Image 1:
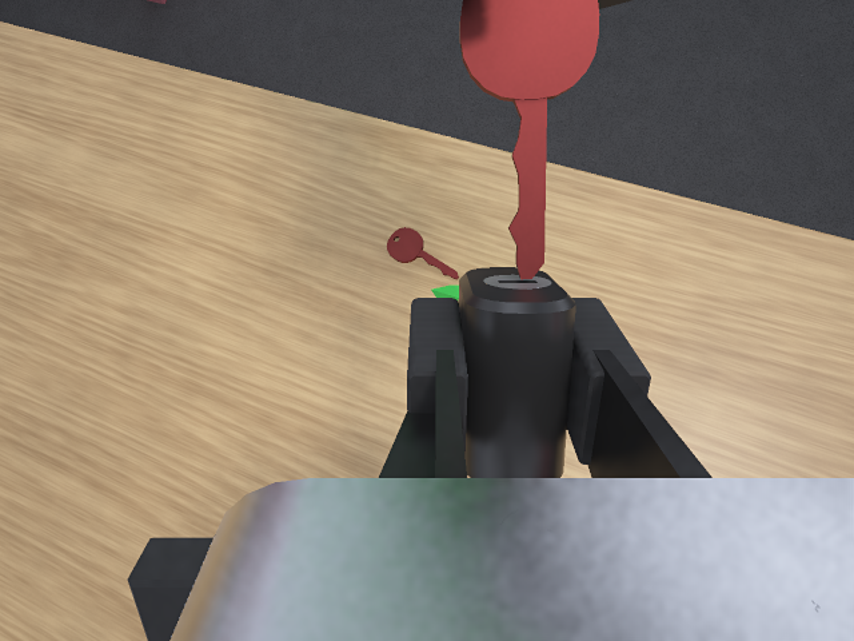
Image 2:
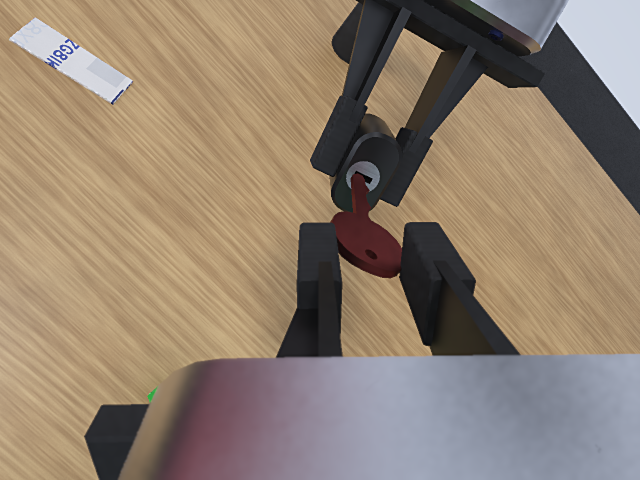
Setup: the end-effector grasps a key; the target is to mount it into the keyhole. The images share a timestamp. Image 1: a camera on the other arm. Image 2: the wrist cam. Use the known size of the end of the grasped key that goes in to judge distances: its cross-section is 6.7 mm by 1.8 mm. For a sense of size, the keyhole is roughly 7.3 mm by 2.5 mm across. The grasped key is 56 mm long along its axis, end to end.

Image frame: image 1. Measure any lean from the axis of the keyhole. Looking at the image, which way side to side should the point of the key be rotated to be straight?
Left

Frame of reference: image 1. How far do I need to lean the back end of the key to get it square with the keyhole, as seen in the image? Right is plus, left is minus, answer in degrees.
2°

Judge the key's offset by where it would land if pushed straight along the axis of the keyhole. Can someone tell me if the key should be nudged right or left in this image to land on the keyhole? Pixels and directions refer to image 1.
It should be nudged left.

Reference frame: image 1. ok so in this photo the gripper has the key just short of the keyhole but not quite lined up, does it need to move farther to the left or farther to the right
farther to the left

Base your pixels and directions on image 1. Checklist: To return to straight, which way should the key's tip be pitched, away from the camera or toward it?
The tip should be pitched 6° away from the camera.

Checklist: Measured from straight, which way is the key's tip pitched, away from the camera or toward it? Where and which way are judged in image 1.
The tip is pitched 6° toward the camera.
